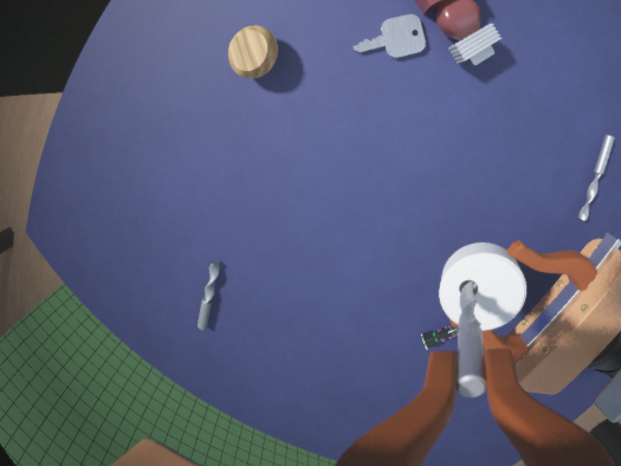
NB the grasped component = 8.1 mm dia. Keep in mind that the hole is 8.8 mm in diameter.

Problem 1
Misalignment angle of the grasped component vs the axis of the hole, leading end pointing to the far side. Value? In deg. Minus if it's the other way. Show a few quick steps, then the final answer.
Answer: Leading end at (468, 288)
50 mm back along its center line: (470, 350)
If it were straight, that would be at (470, 350)
The difference has a component of 0.0 px to the near side
At about 2.54 px/mm, that's 0.0 / 2.54 = 0.0 mm
Its tail end leans asin(0.0 / 50) = 0° that way
=> 0
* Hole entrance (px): (468, 288)
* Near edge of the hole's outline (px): (468, 279)
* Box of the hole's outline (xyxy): [458, 279, 478, 297]
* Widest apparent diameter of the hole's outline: 20 px
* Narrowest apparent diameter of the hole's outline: 17 px
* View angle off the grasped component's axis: 24°
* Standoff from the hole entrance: 0.2 mm
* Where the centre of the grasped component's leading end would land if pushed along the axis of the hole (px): (468, 288)
